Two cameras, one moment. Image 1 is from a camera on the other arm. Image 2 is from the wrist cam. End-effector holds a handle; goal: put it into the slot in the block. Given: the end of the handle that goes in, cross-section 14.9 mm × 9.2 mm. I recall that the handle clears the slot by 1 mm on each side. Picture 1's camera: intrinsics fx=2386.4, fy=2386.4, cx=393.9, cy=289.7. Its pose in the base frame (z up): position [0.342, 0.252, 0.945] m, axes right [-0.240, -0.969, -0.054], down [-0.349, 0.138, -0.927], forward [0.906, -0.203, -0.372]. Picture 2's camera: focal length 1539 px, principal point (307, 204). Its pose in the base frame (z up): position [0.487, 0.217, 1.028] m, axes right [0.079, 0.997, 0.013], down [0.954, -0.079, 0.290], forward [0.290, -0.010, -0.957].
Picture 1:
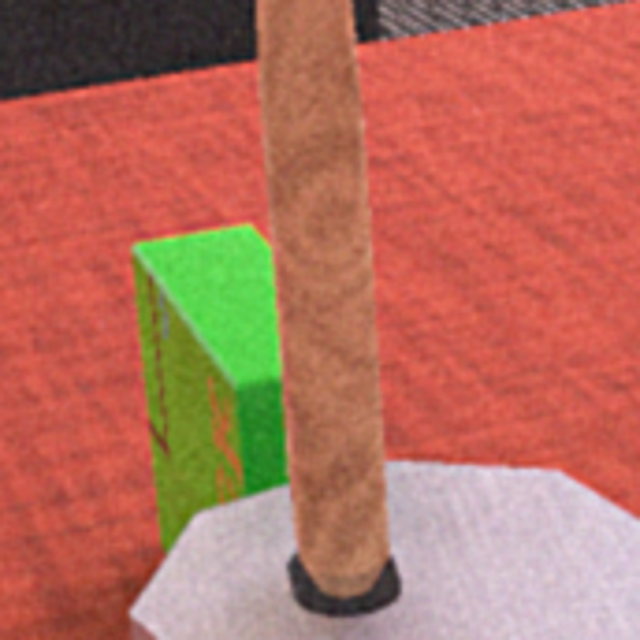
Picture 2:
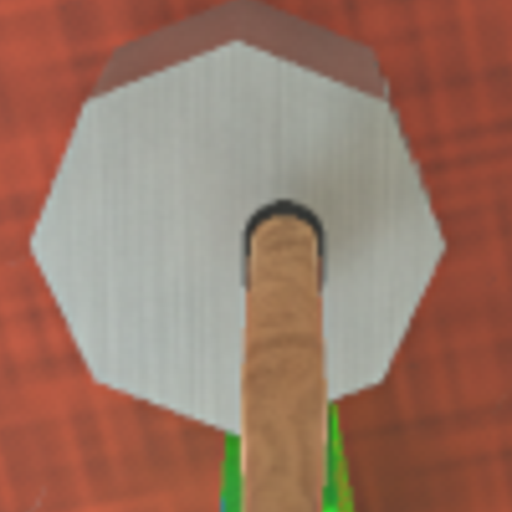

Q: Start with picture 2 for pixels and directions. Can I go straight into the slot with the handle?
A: Yes. It's lined up and straight, so push it straight in.
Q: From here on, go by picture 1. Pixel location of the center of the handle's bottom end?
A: (344, 575)
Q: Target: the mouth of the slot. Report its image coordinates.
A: (344, 576)
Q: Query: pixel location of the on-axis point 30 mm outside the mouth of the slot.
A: (325, 307)
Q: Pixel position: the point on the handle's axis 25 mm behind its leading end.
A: (328, 352)
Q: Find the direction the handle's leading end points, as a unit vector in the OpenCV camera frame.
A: [0.05, 0.93, 0.37]
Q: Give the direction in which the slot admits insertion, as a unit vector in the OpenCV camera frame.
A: [0.05, 0.93, 0.37]
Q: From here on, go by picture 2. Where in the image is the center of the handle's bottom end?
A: (284, 259)
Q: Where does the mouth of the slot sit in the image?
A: (284, 259)
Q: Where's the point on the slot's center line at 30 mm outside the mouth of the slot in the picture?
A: (283, 340)
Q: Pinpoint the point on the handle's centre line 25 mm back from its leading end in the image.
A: (283, 325)
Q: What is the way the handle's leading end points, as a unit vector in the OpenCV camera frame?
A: [-0.01, -0.29, 0.96]
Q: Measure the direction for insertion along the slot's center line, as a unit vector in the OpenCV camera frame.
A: [-0.01, -0.29, 0.96]
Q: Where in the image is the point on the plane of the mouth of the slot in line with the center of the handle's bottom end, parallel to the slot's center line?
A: (284, 259)
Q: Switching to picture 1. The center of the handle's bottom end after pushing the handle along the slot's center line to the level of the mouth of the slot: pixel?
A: (344, 576)
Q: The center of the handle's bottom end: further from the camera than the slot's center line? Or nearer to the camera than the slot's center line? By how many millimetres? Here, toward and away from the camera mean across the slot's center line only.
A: 0.0 mm
